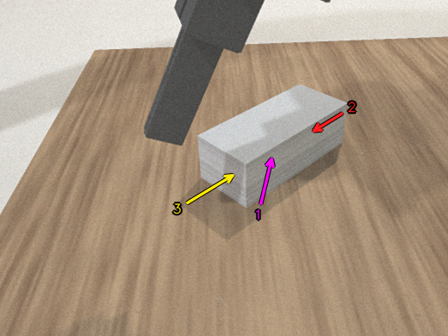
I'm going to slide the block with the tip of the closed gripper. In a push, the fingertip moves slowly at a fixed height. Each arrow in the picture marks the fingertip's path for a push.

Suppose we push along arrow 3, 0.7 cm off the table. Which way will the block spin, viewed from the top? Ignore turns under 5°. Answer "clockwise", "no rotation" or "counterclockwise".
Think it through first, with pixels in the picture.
The push goes from [187, 202] to [232, 175].
In the picture, it goes mostly right.
The center of mass is at [275, 139]. Projected to the push's height, it's at [275, 149].
The push's line passes through the center of mass.
Pushing right, through the center of mass, slides it with almost no turn.
Answer: no rotation
